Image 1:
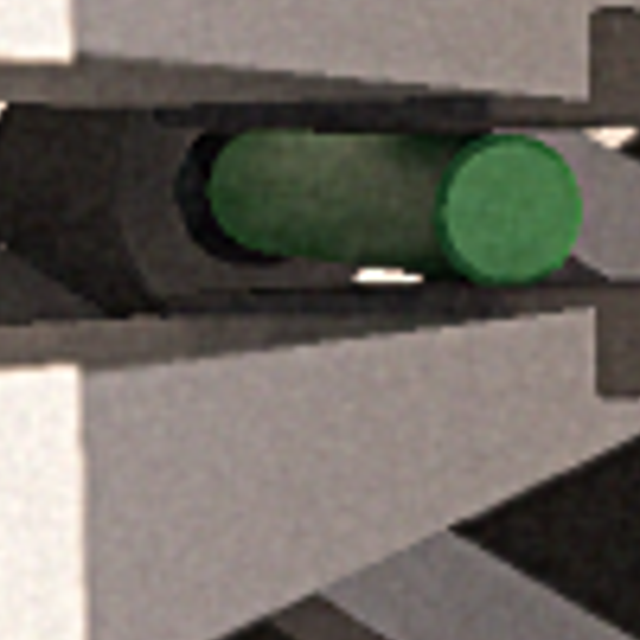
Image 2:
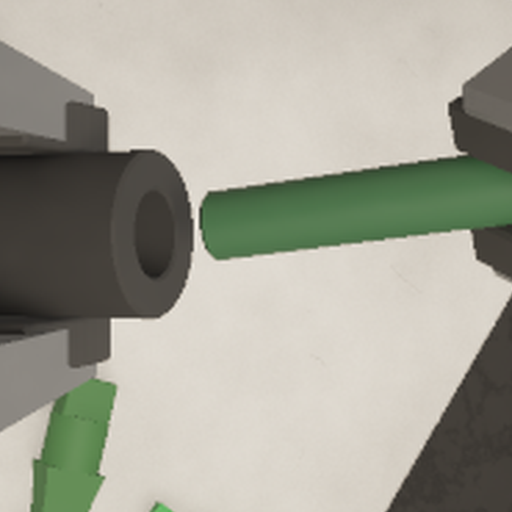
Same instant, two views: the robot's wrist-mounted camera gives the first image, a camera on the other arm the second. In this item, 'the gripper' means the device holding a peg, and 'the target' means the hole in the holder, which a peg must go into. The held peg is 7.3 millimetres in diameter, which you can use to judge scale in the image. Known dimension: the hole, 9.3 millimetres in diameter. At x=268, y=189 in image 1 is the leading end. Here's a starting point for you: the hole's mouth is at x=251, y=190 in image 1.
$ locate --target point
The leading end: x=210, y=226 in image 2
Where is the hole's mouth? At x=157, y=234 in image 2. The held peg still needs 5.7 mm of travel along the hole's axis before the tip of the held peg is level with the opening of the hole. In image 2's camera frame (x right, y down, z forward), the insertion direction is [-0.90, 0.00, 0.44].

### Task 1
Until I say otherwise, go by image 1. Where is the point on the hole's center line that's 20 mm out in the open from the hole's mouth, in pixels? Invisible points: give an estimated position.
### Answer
x=397, y=186
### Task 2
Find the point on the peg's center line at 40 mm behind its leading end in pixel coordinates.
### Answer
x=489, y=209
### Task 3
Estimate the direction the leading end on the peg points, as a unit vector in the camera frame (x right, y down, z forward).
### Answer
[-0.46, -0.04, 0.89]
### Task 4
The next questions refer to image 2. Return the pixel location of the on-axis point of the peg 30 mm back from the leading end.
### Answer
x=498, y=187
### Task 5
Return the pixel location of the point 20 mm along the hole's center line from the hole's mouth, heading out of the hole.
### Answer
x=334, y=232
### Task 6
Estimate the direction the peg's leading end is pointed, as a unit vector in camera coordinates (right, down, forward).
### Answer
[-0.93, 0.12, 0.35]
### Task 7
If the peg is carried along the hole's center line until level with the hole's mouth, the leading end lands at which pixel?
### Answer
x=162, y=227
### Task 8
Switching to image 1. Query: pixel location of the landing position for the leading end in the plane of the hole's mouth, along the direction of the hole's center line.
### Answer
x=230, y=190
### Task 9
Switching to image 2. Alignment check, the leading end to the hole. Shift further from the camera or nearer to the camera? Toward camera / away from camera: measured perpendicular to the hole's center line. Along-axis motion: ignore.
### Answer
Nearer
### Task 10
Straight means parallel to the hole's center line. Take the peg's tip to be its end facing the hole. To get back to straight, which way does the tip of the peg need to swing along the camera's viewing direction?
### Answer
Away from the camera
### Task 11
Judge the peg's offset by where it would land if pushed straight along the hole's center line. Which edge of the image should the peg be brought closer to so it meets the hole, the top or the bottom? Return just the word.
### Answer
bottom
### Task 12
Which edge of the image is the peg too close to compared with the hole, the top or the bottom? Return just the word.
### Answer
top
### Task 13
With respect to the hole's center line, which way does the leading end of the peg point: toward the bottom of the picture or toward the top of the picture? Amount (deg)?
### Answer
Down, 7°
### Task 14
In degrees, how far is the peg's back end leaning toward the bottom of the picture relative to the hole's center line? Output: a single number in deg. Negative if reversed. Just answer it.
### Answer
-7
